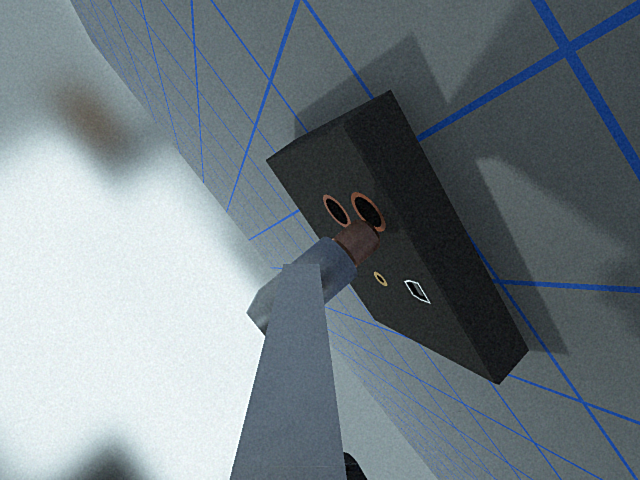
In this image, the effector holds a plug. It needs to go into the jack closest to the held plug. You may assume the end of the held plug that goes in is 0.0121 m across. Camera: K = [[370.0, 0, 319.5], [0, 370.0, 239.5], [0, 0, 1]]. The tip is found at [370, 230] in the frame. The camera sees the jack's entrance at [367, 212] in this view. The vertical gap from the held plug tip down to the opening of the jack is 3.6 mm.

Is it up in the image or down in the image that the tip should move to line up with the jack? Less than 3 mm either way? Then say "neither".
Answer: Up
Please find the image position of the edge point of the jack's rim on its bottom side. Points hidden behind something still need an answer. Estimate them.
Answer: [380, 226]
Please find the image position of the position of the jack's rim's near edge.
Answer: [373, 206]
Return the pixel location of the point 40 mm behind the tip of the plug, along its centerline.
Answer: [276, 310]
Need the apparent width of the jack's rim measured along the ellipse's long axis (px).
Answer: 38 px
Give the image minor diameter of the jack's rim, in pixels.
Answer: 15 px
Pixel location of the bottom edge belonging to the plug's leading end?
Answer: [378, 240]
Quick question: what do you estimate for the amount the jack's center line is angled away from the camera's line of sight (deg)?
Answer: 66°
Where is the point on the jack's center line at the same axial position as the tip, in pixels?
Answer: [360, 218]
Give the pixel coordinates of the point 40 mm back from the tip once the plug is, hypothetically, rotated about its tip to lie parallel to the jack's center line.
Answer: [276, 310]
